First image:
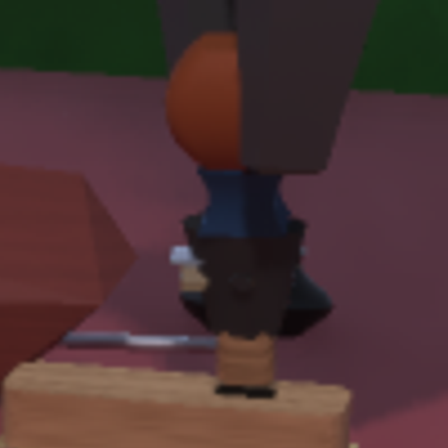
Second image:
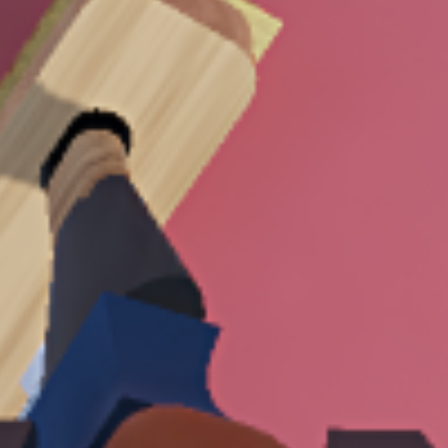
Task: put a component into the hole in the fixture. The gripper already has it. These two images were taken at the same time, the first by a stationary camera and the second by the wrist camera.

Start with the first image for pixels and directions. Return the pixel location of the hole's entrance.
(245, 391)

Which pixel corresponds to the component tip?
(245, 378)

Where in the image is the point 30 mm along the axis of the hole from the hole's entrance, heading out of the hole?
(251, 228)

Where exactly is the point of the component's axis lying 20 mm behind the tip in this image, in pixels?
(245, 277)

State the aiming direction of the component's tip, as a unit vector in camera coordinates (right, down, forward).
[-0.01, 0.89, 0.46]

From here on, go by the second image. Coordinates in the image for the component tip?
(84, 169)

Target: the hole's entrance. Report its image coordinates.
(85, 158)

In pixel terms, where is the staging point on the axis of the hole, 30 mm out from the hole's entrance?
(59, 327)

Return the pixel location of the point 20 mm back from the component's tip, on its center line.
(106, 296)

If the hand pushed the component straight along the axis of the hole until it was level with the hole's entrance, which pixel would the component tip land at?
(86, 158)

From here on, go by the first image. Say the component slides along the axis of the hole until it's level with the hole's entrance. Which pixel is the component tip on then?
(245, 391)

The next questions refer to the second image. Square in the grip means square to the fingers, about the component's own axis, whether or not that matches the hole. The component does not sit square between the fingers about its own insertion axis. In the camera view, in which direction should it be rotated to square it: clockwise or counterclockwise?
Counterclockwise

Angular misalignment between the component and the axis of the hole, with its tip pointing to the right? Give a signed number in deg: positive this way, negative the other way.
-10

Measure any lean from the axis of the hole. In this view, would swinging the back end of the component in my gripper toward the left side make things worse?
No

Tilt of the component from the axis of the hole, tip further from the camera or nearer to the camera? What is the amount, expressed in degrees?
5 degrees nearer

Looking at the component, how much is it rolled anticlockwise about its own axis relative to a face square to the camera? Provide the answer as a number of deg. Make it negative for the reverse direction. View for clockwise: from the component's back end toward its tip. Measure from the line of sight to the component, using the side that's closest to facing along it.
-35
